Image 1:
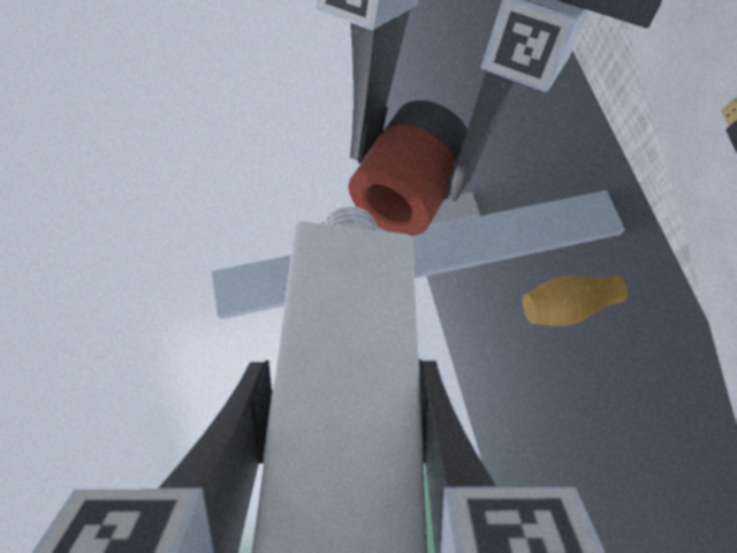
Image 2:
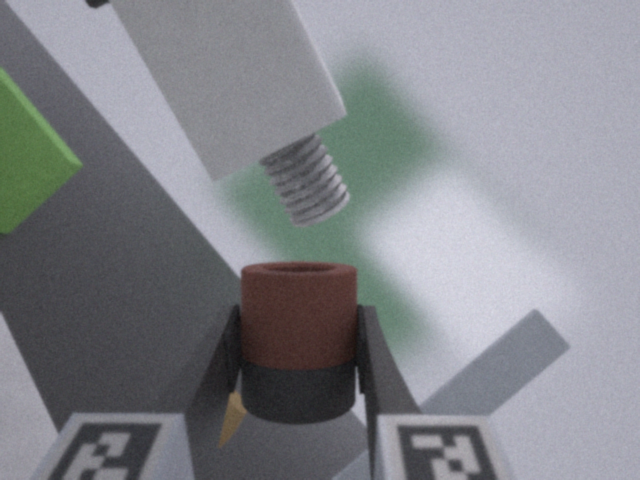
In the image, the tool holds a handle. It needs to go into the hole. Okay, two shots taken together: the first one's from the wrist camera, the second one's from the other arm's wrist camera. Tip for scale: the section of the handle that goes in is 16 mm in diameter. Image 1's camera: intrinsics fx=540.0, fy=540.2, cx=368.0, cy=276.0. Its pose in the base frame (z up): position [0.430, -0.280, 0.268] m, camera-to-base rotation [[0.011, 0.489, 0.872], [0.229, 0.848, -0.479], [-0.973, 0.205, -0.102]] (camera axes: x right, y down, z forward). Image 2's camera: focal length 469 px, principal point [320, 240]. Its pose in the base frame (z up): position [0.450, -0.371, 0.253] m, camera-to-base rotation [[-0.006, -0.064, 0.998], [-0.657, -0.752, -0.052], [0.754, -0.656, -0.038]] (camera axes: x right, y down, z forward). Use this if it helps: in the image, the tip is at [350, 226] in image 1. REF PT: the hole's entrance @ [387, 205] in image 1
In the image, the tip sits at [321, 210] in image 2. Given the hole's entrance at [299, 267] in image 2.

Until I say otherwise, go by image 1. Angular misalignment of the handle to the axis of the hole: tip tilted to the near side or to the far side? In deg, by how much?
Far side, 27°
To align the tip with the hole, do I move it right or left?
Right
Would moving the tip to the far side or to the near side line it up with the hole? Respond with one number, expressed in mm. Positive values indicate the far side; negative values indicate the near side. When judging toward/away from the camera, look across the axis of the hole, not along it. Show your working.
Image 1: tip at [350, 226], hole at [387, 205]
Image 2: tip at [321, 210], hole at [299, 267]
Let g be the gap along the axis, d the offset away from image 1's camera, and s the offset to the right in image 1
s ≈ -6.1 mm
In image 1 it looks 11.1 mm out along the axis: 0.84 g + 0.54 d + 0.01 s = 11.1
In image 2 it looks 13.6 mm out along the axis: 0.99 g + 0.11 d + 0.04 s = 13.6
Solving: g = 14.1 mm, d = -1.3 mm
=> +1.3
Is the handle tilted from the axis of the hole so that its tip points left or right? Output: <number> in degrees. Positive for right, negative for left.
-19
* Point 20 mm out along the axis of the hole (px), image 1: [356, 254]
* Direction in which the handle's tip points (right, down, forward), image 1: [0.00, -0.68, 0.73]
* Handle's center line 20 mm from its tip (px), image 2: [282, 135]
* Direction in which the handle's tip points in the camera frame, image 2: [0.44, 0.82, 0.36]
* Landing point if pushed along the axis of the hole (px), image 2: [320, 269]
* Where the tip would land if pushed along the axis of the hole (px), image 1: [372, 193]
